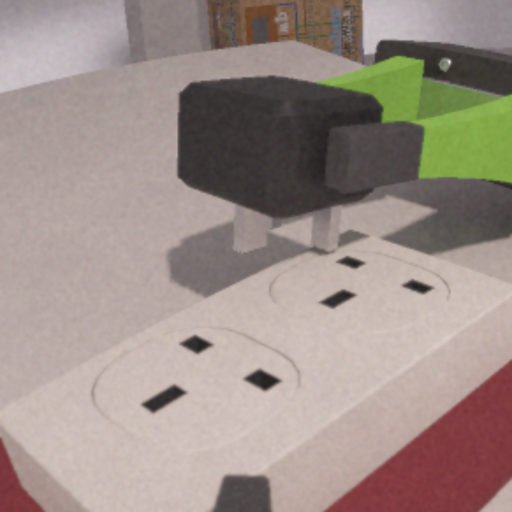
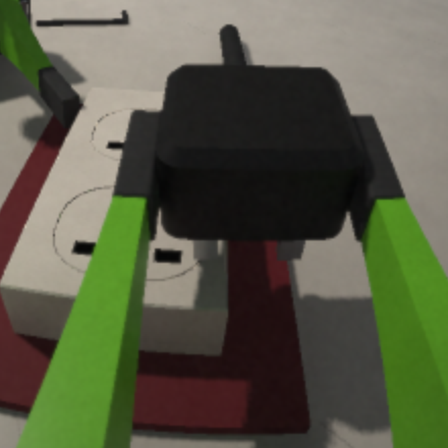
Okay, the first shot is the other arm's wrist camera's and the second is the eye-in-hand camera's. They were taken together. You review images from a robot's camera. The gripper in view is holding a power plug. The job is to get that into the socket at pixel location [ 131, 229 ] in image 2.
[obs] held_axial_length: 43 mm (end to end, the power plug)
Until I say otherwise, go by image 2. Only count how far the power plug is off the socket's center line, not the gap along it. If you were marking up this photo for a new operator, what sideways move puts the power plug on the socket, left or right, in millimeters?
Left, 32 mm
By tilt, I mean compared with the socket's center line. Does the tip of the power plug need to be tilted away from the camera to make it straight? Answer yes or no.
no
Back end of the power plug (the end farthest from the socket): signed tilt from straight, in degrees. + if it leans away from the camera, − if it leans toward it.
-8°
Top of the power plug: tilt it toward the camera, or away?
Away
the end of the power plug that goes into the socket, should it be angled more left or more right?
left
